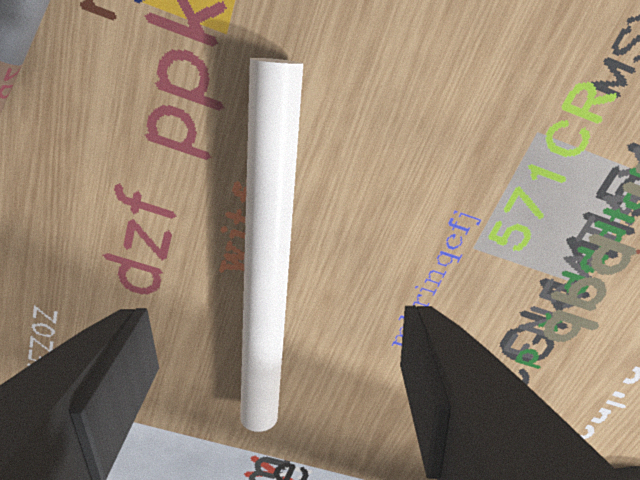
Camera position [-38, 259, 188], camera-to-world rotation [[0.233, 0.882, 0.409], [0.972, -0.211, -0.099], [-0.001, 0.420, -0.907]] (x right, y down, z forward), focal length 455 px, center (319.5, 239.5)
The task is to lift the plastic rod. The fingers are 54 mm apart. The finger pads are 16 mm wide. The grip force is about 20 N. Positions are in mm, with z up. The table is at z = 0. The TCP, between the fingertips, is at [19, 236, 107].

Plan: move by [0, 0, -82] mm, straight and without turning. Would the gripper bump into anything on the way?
No

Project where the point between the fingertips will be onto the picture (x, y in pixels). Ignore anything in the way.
[296, 205]

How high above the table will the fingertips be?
25 mm
